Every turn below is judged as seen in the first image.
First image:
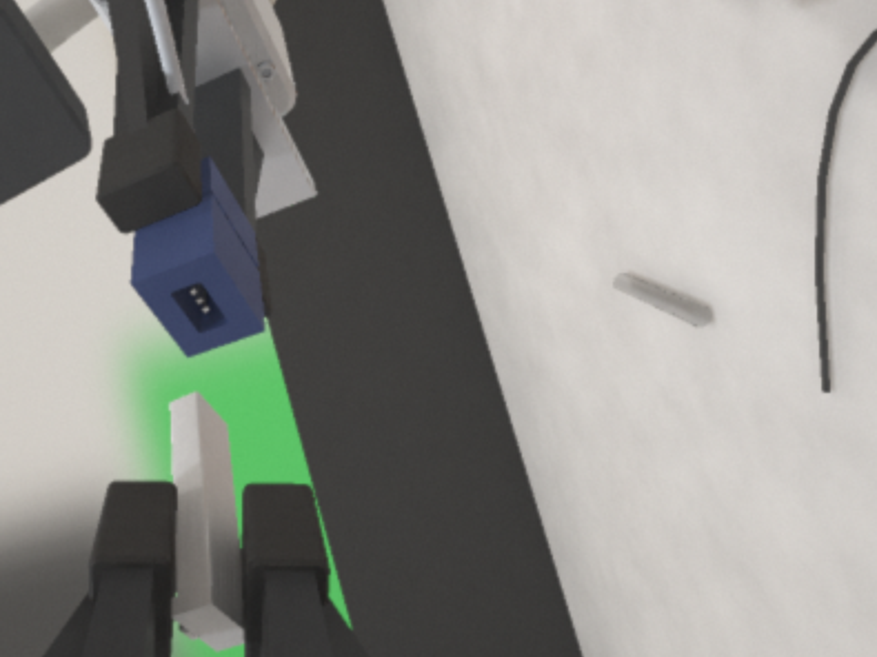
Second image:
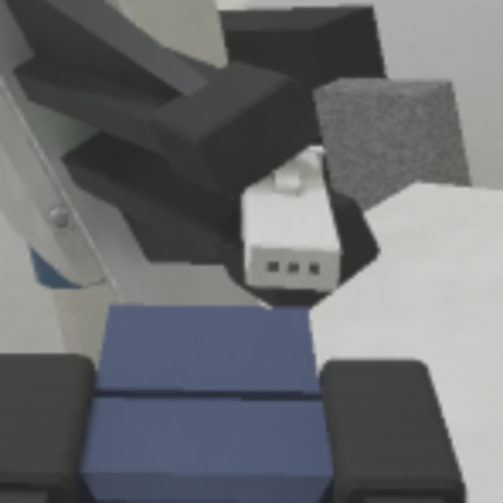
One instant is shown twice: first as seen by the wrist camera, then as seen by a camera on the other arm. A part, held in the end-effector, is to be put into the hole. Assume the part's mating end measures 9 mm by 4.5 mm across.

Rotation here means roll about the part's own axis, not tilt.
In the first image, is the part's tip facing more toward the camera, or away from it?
away
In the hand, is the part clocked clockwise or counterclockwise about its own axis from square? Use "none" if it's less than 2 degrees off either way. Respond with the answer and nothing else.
counterclockwise
